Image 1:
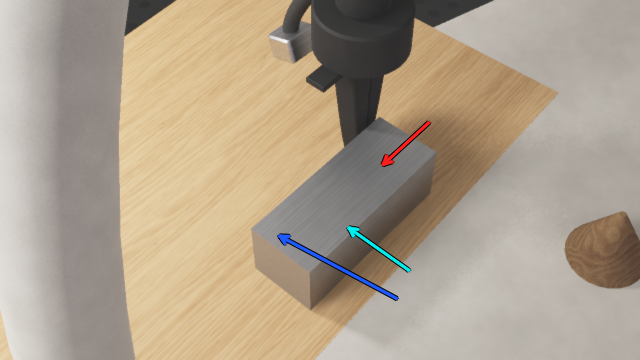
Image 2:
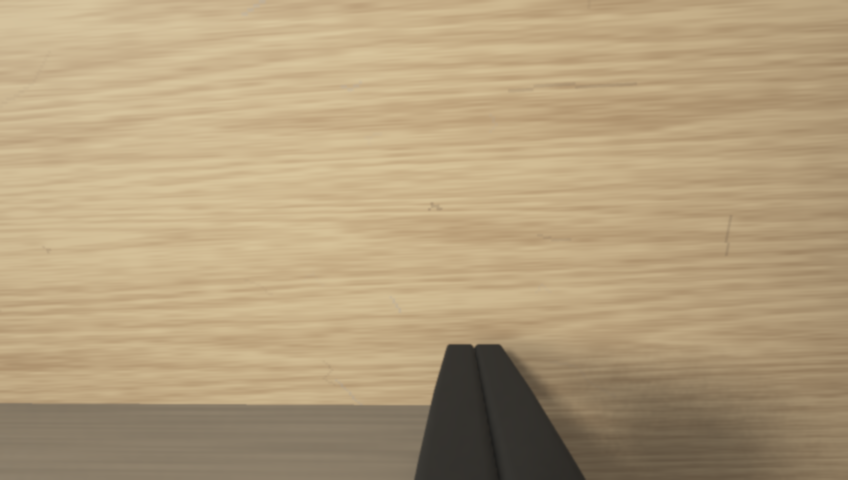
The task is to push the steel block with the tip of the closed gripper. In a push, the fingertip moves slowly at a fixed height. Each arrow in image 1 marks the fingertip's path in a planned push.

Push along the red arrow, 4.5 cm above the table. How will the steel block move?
It slides along with almost no turn.
